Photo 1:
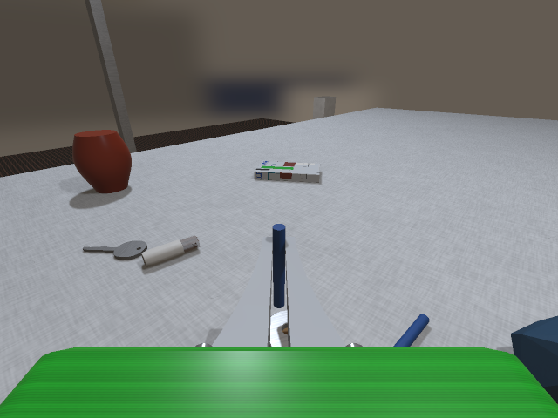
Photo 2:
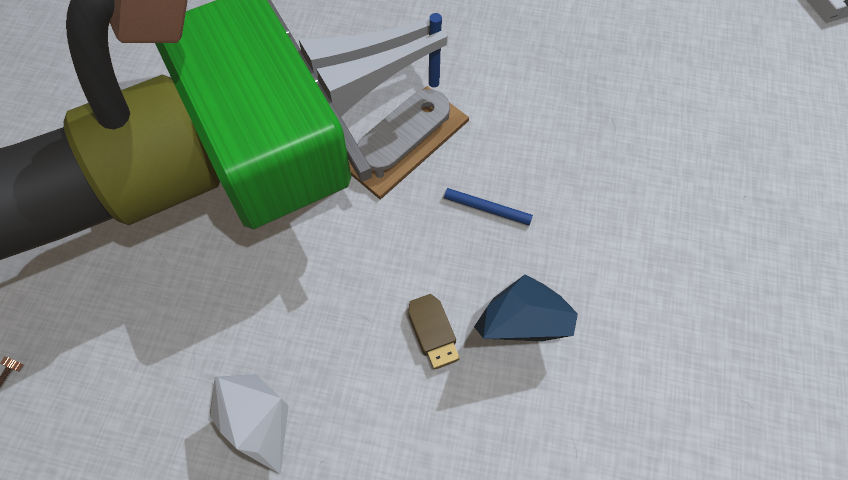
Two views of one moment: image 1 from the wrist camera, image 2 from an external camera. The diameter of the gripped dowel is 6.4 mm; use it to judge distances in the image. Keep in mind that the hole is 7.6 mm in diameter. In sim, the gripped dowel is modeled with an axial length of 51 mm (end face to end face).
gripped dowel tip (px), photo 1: (279, 304)
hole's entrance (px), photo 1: (288, 328)
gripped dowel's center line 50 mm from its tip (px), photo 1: (279, 228)
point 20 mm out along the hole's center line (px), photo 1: (289, 302)
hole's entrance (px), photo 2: (427, 106)
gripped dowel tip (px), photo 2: (434, 83)
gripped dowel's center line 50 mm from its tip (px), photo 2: (435, 18)
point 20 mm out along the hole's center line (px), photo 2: (427, 84)
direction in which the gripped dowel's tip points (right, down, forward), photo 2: [0.00, 0.45, 0.90]
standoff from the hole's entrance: 11 mm
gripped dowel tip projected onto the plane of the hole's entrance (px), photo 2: (433, 95)
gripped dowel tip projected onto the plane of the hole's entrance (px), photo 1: (279, 318)
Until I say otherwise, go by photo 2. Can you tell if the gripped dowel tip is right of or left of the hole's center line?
right
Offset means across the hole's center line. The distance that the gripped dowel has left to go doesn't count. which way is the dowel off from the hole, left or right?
right
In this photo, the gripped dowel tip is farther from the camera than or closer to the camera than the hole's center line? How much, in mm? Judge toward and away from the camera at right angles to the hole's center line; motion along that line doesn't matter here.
farther, 8 mm
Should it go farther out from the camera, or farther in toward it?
Farther in toward the camera, 8 mm.
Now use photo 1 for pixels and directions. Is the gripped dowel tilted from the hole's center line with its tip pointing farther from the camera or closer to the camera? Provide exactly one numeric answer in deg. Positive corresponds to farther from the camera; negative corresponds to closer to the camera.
0
